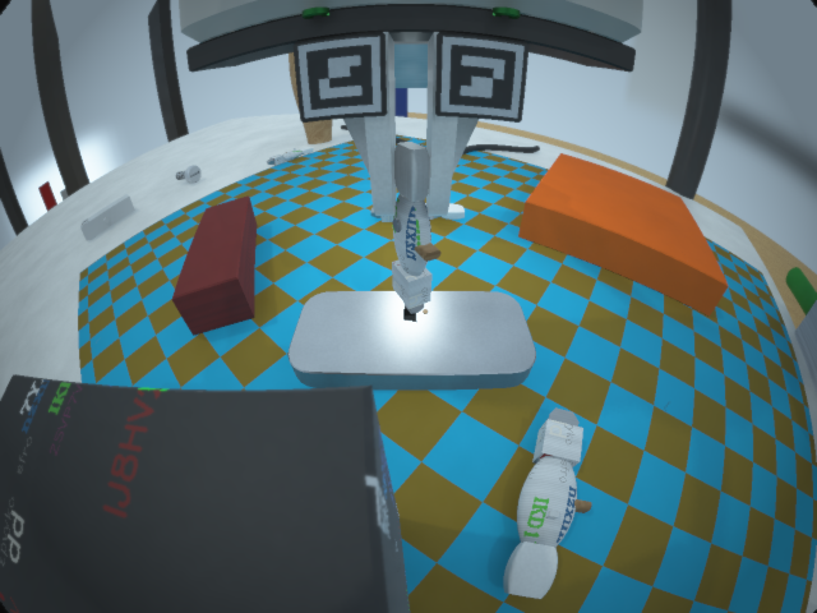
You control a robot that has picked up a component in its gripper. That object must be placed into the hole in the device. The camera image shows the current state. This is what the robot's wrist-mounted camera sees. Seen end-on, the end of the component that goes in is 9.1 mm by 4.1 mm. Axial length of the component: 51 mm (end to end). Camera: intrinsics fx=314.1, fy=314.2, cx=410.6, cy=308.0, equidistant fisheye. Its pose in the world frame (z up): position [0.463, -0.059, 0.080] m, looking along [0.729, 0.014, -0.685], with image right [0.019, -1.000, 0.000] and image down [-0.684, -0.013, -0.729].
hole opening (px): (410, 312)
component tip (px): (411, 308)
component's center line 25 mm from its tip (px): (411, 240)
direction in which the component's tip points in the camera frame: [0.00, 0.73, 0.68]
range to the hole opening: 10.4 cm
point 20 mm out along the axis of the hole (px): (410, 262)
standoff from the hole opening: 3 mm
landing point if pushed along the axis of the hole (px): (411, 315)
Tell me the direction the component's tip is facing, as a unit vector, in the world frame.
[0.00, 0.00, -1.00]
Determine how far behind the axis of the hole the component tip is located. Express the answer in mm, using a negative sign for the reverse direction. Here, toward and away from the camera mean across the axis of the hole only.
-2
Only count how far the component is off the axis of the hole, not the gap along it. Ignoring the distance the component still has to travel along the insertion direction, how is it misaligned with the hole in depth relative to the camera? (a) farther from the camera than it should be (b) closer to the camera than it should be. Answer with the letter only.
b
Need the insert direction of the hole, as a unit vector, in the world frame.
[0.00, 0.00, -1.00]
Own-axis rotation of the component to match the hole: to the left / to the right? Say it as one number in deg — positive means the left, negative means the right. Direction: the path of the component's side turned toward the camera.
28
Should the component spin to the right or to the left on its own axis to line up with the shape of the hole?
left
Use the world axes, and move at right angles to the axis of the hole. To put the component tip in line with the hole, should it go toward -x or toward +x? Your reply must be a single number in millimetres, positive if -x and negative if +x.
-2
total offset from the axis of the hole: 2 mm
